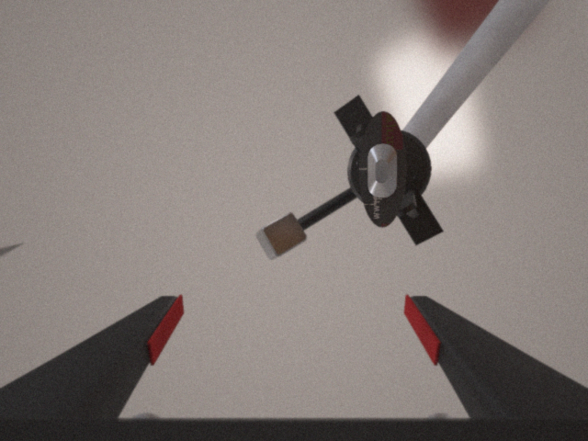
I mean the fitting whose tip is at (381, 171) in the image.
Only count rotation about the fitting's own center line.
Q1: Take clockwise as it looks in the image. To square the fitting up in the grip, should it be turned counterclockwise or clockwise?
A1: Counterclockwise

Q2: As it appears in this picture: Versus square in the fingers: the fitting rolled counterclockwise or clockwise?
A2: Clockwise
